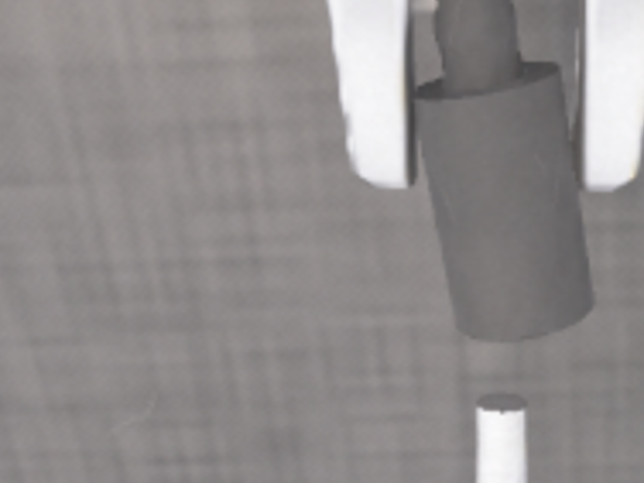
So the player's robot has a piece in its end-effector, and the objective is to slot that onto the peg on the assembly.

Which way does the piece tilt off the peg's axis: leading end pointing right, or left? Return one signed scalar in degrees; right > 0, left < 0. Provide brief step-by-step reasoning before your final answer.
Leading end at [525, 314]
20 mm back along its center line: [488, 102]
If it were straight, that would be at [530, 98]
The difference has a component of 41.7 px left
At about 11.47 px/mm, that's 41.7 / 11.47 = 3.6 mm
Its tail end leans asin(3.6 / 20) = 10° that way, so its leading end points right
Final answer: 10
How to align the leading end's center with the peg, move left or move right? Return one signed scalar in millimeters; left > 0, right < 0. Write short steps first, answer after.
Leading end at [525, 314], peg at [501, 403]
Gap along the axis ≈ 10.3 mm
Pushed straight on, it lands at [522, 414]
Its miss has a component of 21.0 px right
Scale that way ≈ 10.22 px/mm
Offset = 21.0 / 10.22 = 2.1 mm
Final answer: 2.1
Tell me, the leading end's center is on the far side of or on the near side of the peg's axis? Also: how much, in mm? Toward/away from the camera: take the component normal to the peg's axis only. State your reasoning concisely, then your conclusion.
Leading end at [525, 314], peg at [501, 403]
Gap along the axis ≈ 10.3 mm
Pushed straight on, it lands at [522, 414]
Its miss has a component of 11.4 px to the near side
Scale that way ≈ 4.18 px/mm
Offset = 11.4 / 4.18 = 2.7 mm
Final answer: 2.7 mm to the near side
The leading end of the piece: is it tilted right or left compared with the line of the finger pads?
Right
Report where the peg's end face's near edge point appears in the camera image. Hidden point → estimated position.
[501, 413]
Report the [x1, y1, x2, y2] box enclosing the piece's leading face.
[455, 289, 595, 343]
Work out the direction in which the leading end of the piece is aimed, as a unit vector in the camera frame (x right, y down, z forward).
[0.17, 0.89, 0.42]
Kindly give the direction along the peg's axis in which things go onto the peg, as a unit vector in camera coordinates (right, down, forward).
[-0.01, 0.90, 0.43]
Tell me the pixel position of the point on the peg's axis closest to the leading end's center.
[503, 304]
